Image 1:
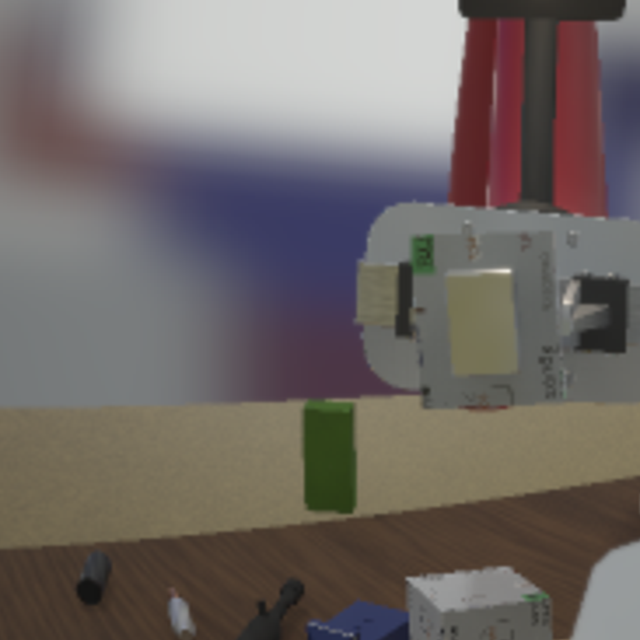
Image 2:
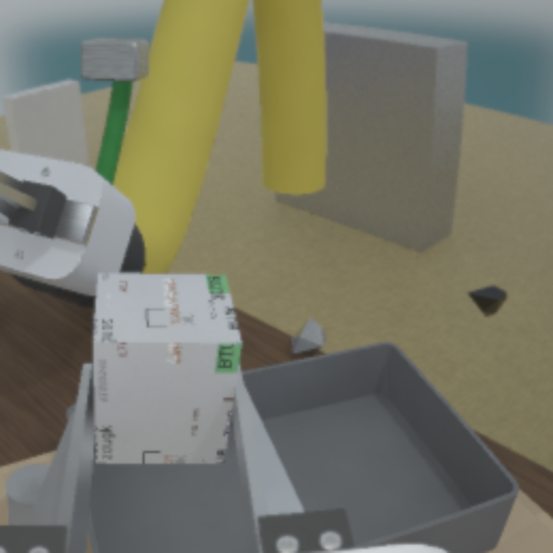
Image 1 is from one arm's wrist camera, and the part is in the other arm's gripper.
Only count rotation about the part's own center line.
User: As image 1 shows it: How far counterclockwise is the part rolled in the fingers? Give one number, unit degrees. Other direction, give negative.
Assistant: 6
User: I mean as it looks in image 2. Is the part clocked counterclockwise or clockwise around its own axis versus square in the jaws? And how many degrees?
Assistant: clockwise, 6 degrees
